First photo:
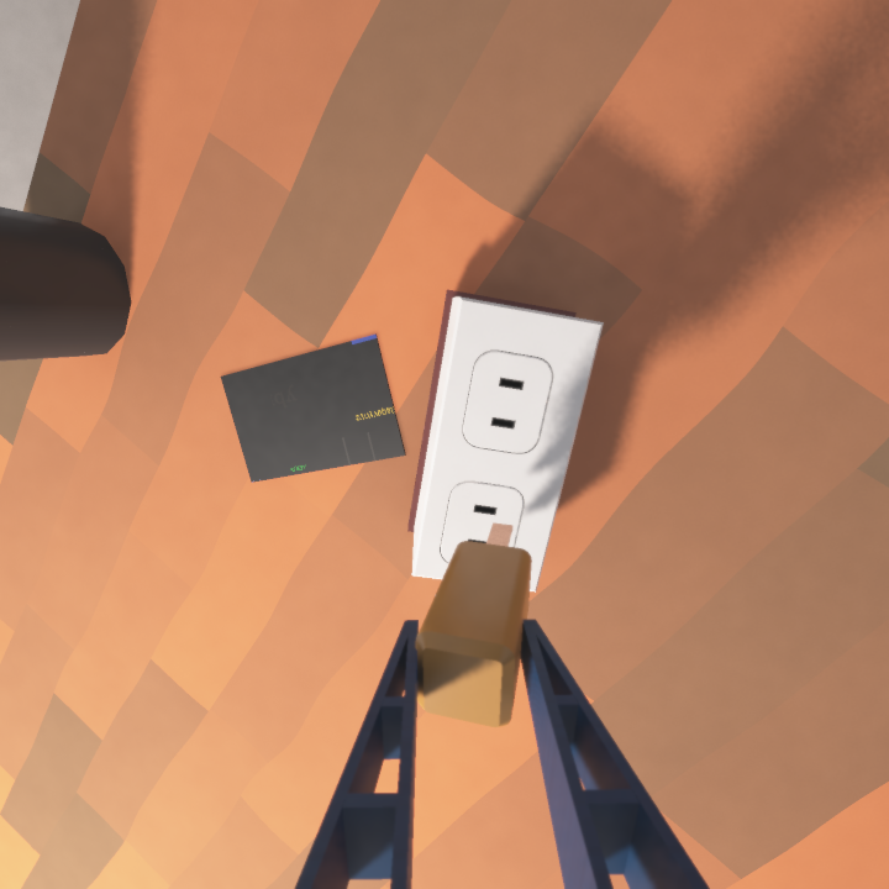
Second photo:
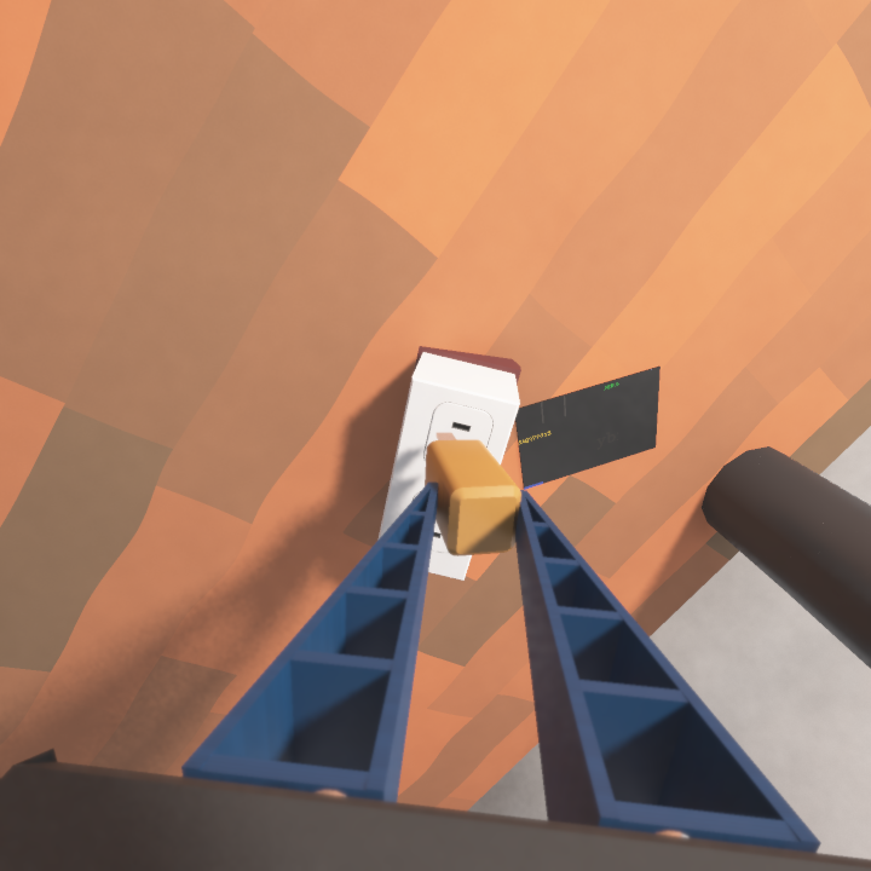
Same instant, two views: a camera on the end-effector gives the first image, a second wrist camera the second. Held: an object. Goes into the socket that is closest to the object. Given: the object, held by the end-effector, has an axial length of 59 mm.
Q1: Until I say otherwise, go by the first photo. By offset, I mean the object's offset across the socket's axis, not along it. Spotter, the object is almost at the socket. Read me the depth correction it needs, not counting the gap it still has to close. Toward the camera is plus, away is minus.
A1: +2 mm

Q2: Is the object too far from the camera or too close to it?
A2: Too far from the camera, by 2 mm.

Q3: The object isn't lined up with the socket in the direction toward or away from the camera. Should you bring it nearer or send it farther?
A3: Nearer

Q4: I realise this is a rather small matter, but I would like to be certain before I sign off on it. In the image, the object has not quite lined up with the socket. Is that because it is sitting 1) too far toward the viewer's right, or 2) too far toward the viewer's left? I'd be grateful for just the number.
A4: 1

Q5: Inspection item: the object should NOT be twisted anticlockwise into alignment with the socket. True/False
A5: True

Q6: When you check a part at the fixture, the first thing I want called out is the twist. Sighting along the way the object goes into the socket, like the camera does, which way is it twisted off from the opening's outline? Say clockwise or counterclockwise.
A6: counterclockwise

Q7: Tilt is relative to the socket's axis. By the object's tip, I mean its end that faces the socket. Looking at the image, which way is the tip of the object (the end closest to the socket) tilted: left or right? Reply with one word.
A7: right

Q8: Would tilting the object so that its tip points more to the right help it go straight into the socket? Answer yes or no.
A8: no
